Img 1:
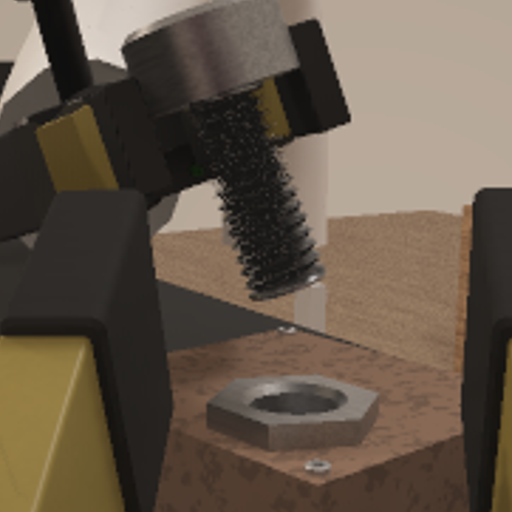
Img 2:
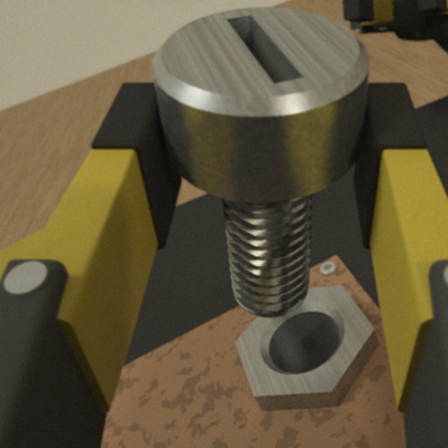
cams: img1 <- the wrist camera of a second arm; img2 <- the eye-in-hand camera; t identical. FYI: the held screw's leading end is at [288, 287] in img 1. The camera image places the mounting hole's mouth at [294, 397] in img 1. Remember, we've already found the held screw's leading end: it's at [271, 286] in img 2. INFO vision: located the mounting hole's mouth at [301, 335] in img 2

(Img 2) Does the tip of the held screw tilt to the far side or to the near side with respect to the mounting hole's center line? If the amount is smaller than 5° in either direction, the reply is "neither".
Far side
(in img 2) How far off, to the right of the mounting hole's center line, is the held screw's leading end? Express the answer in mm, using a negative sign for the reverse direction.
-2.1
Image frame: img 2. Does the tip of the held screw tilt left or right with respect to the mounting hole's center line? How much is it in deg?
14° left
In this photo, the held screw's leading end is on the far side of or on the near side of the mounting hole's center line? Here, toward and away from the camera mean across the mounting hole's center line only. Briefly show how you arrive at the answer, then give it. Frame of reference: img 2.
Img 2: tip at [271, 286], mounting hole at [301, 335]
Img 1: tip at [288, 287], mounting hole at [294, 397]
Let g be the gap along the axis, d the offset away from img 2's camera, and s the offset to the right in img 2
s ≈ -2.1 mm
In img 2 it looks 13.9 mm out along the axis: 0.7 g + 0.71 d + 0.01 s = 13.9
In img 1 it looks 25.7 mm out along the axis: 0.96 g - 0.22 d - 0.2 s = 25.7
Solving: g = 25.1 mm, d = -5.2 mm
Final answer: Near side
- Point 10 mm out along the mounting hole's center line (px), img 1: [295, 356]
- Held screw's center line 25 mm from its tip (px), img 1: [254, 186]
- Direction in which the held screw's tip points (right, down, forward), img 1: [0.31, 0.93, 0.21]
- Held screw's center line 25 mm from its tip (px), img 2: [268, 216]
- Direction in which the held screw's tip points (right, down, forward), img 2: [0.00, 0.79, 0.61]
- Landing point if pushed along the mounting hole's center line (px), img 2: [300, 352]
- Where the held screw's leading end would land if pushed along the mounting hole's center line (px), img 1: [286, 391]
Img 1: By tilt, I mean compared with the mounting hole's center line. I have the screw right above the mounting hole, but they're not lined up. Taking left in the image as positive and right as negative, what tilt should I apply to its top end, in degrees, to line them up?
-20°
